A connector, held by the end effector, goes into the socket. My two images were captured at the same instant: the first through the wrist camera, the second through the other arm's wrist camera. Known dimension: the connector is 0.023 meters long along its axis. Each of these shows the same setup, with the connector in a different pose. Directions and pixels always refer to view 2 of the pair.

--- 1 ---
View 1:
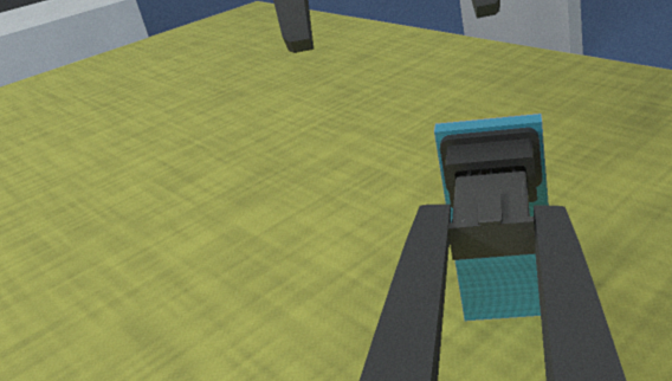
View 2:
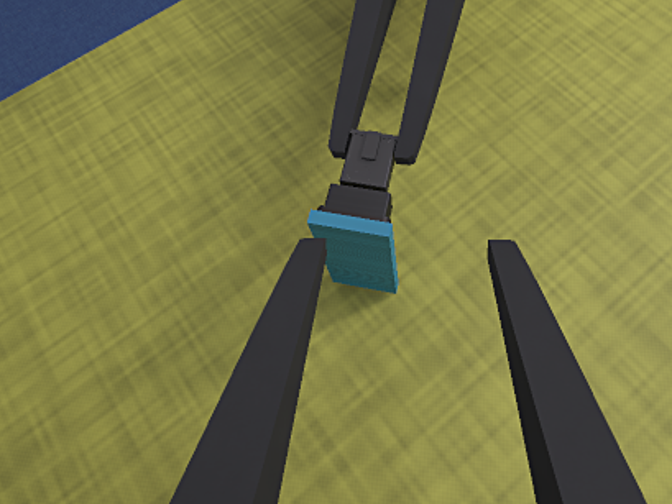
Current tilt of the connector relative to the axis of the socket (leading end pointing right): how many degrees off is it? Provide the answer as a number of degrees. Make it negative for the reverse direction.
0
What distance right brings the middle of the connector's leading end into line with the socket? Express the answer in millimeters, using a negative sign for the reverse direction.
0.2
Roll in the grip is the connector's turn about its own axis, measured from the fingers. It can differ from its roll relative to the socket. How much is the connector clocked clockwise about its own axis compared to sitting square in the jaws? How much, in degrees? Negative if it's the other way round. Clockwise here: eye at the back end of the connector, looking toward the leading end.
-6

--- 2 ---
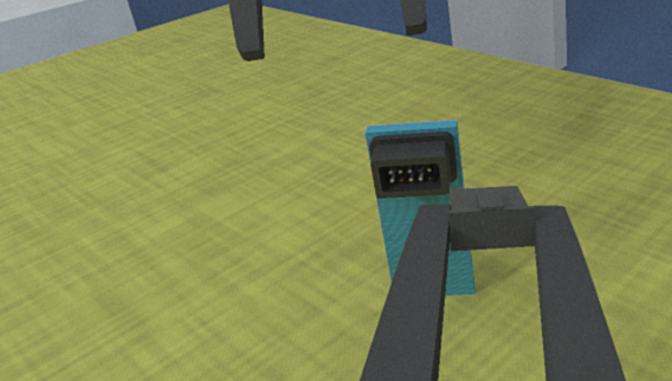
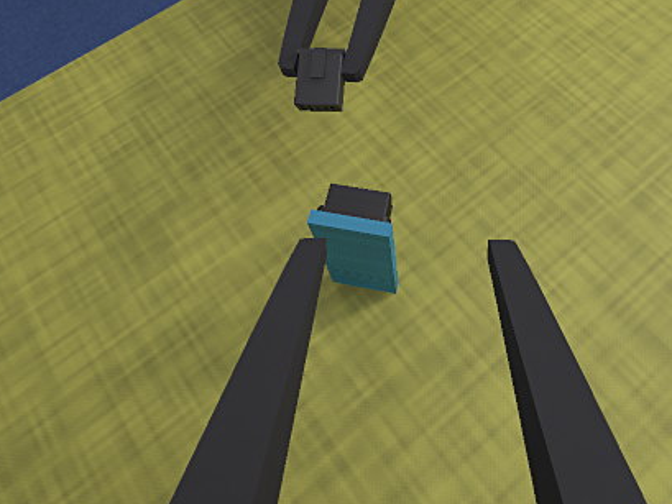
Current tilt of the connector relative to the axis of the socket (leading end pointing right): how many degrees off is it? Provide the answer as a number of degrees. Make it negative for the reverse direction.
11
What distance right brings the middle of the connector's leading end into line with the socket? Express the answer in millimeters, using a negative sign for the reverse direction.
25.5
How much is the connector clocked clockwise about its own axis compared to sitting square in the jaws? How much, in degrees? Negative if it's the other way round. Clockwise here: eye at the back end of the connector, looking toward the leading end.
-3

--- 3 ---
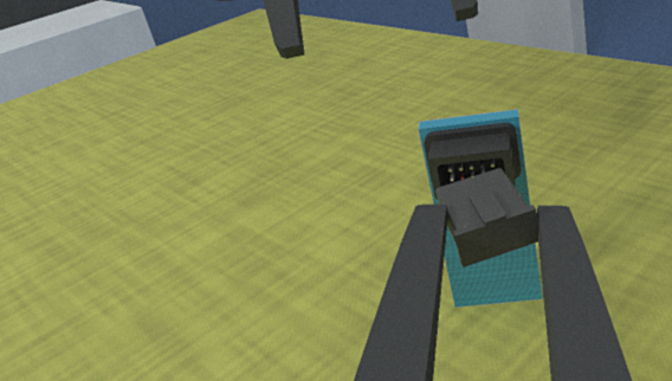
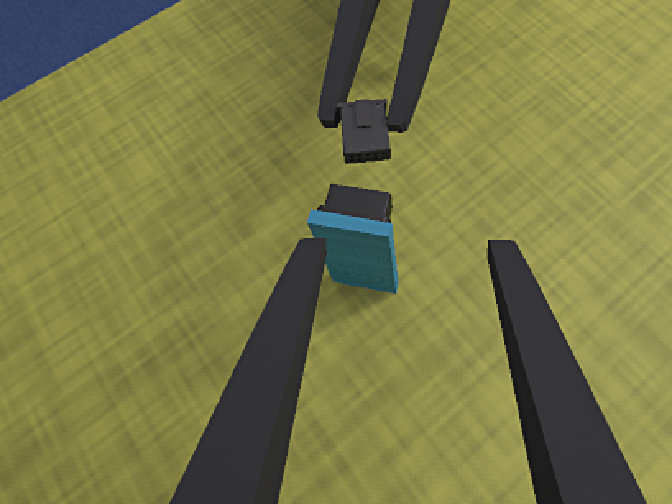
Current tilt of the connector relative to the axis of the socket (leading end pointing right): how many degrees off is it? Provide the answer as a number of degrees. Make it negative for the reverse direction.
17
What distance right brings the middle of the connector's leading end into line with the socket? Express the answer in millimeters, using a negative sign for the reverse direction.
1.6
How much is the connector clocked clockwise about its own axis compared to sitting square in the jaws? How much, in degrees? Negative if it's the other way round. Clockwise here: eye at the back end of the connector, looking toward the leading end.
-11

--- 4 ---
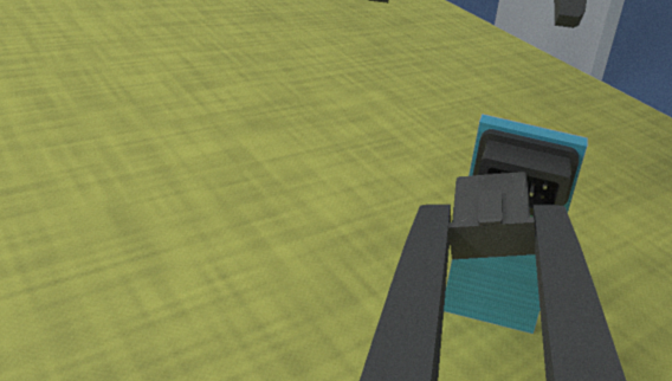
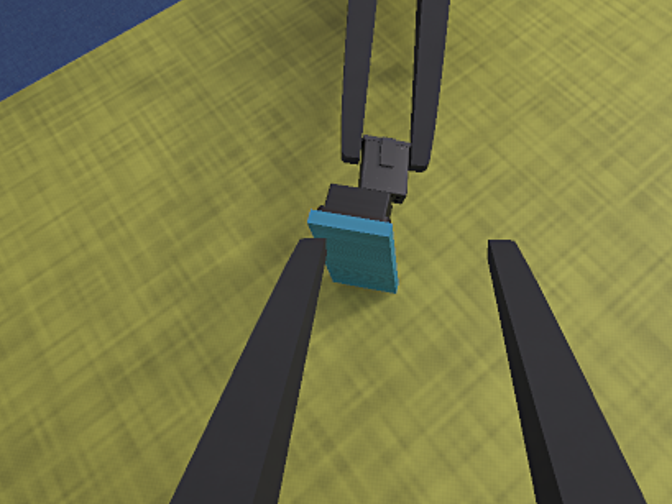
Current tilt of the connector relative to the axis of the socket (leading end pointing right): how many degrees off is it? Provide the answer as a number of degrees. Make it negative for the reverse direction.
8
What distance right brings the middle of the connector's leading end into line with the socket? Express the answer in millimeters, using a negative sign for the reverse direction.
-7.3
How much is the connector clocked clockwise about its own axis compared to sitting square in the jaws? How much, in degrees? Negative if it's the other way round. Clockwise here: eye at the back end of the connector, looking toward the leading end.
-5

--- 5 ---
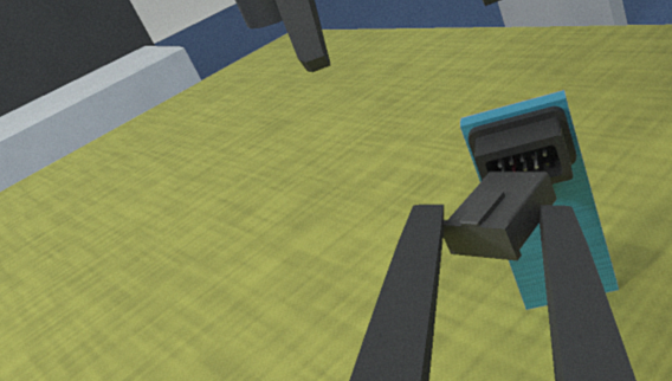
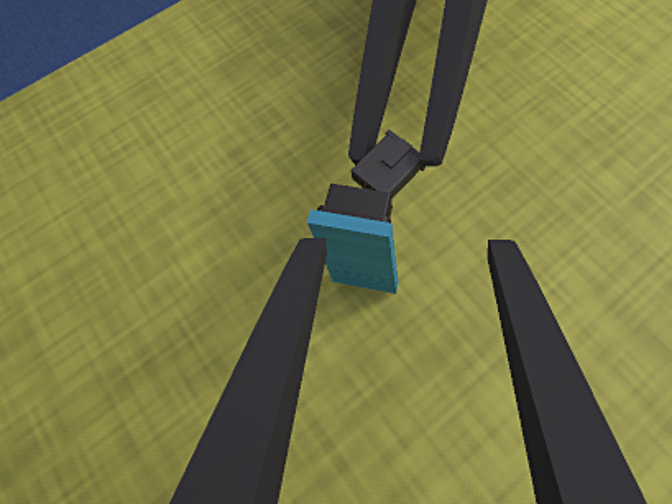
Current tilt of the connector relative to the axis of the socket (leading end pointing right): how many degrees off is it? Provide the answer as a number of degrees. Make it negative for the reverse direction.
-30
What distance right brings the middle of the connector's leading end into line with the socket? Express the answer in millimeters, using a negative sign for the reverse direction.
-1.5
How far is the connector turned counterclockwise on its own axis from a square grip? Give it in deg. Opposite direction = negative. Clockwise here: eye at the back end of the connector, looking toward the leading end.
22
